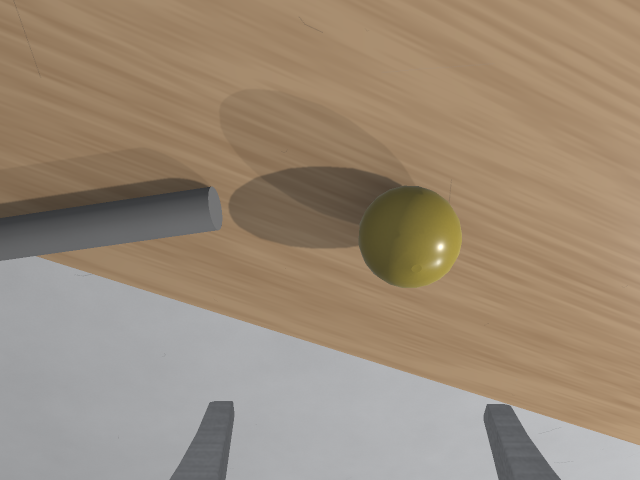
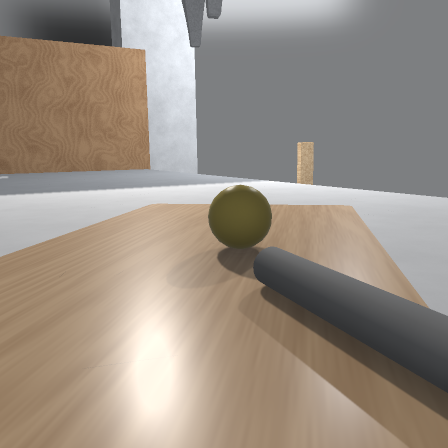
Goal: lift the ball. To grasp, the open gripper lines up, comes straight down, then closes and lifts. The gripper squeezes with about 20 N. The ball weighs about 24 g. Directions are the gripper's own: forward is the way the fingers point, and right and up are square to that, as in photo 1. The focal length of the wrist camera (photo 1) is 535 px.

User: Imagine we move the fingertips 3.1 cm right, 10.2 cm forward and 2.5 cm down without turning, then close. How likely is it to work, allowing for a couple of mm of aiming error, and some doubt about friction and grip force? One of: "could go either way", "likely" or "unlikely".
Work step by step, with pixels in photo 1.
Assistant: Open fingertips: (348, 238) and (486, 240)
Their height above the table: 2.5 cm
Way in: clear.
The fingers overlap it by 1.7 cm from their tips.
Width at the pads: 4.0 cm
Once gripped, the pads press on it about 10° from head-on.
Weight: about 24 g
Center of mass: (409, 236), 0.2 cm horizontally from the middle of where it's gripped
The pads can hold that.
Answer: likely

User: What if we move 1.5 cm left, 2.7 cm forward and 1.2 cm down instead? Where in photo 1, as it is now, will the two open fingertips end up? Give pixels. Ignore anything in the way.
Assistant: (196, 354) and (399, 356)

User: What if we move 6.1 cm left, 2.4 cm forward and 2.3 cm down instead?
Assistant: (35, 386) and (233, 388)
